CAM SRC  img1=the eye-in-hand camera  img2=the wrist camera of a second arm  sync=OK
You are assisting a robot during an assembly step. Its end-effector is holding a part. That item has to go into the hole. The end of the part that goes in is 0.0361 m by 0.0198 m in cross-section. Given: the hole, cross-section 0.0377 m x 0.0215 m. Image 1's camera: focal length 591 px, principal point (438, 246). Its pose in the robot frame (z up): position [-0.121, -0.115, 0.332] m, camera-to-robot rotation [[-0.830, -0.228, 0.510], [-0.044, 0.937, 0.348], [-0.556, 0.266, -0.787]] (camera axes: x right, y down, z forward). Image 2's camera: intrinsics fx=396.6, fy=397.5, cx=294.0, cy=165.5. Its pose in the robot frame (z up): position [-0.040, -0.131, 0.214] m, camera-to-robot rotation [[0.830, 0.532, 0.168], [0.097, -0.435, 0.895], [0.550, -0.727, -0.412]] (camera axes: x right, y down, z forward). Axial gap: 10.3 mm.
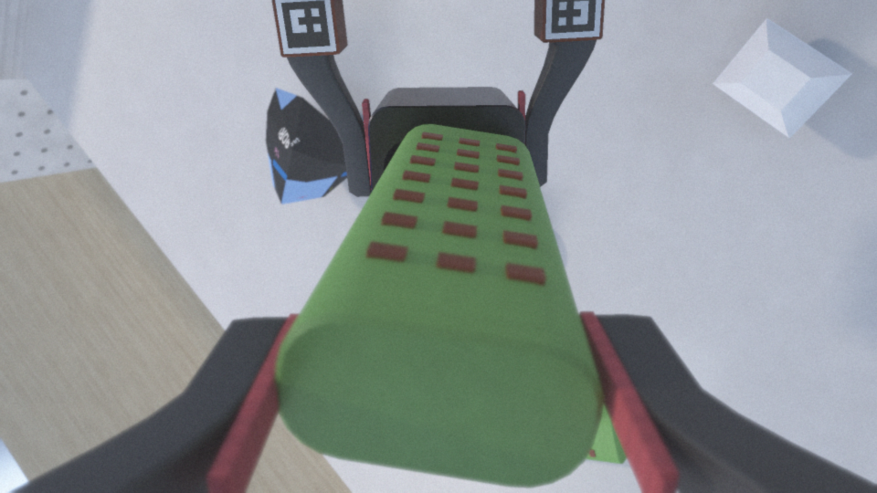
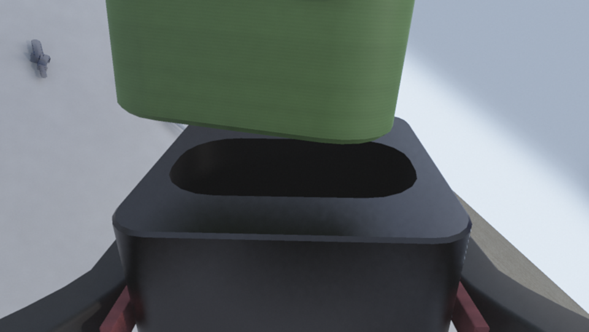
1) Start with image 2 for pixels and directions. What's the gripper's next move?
Swing the part's tail end 4° to the left, pivoting on its tip. Turn it 9° anticlockwise, as seen from its tail end. Shift the part 5 mm to the right and 5 mm further from the camera. Then guide it straight in.
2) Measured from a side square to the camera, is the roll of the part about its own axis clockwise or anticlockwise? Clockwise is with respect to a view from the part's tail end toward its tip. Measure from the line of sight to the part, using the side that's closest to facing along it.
clockwise
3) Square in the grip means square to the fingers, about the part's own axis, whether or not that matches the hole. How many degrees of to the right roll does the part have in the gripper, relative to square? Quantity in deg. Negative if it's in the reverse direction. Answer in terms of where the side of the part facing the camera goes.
-9
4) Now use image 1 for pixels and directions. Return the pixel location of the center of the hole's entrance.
(447, 174)
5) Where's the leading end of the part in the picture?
(464, 165)
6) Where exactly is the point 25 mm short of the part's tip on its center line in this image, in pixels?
(461, 191)
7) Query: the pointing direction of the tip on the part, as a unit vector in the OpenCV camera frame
[0.07, -0.38, 0.92]
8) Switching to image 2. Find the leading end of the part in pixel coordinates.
(257, 110)
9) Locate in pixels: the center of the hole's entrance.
(292, 163)
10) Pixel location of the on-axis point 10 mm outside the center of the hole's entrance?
(292, 102)
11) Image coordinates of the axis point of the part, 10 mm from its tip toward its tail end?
(259, 33)
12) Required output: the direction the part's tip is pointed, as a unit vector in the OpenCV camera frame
[-0.07, 0.91, 0.41]
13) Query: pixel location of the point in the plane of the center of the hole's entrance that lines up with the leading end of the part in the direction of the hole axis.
(260, 177)
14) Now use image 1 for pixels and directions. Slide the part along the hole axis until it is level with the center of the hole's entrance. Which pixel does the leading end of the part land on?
(463, 157)
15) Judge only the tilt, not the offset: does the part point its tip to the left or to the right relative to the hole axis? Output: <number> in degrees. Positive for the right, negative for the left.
4
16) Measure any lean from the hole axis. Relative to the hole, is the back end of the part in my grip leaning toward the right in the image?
No
